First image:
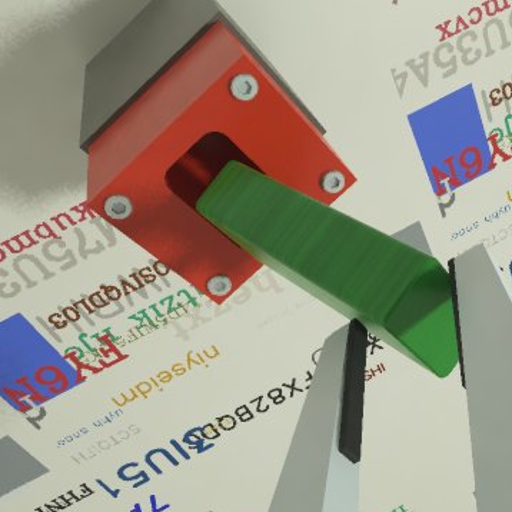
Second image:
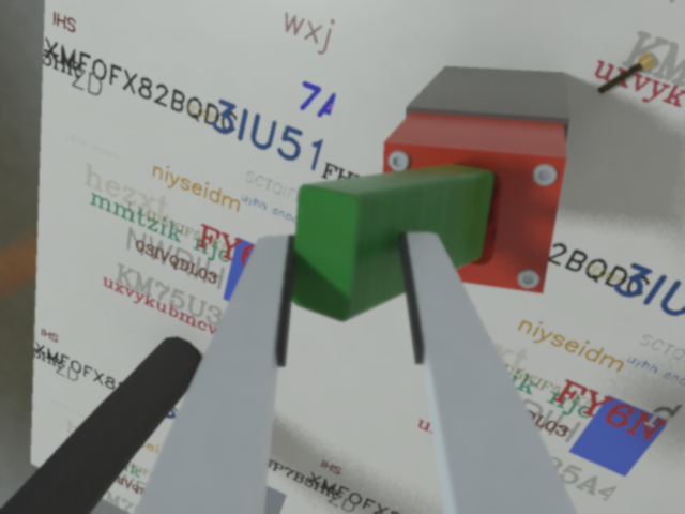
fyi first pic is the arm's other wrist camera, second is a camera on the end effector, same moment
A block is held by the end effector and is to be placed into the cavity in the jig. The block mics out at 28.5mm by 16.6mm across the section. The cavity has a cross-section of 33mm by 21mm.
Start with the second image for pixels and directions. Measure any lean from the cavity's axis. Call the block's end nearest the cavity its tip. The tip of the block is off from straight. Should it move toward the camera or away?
toward

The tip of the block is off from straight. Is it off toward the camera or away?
away

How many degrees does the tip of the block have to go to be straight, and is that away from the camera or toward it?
7.6°, toward the camera

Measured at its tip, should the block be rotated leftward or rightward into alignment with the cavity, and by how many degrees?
Leftward, 20.3°

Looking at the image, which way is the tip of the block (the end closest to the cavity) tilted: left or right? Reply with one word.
right

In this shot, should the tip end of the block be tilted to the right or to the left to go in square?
It should be tilted to the left.

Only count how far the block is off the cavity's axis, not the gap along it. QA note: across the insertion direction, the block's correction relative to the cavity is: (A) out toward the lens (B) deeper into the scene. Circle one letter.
B
